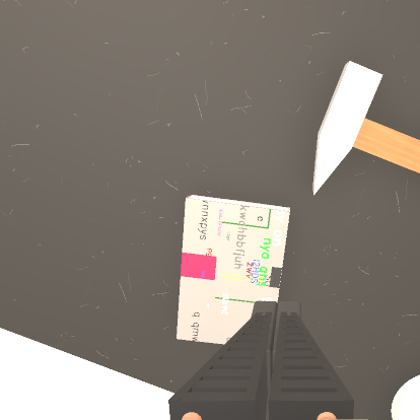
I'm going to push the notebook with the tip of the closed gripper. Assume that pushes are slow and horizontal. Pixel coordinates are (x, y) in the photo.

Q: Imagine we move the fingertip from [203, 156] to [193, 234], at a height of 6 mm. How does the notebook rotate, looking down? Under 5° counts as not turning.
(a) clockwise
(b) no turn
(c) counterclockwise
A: c

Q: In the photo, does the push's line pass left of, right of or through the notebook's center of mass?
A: Left of it

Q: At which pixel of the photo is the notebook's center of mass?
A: [231, 274]

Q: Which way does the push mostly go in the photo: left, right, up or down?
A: down
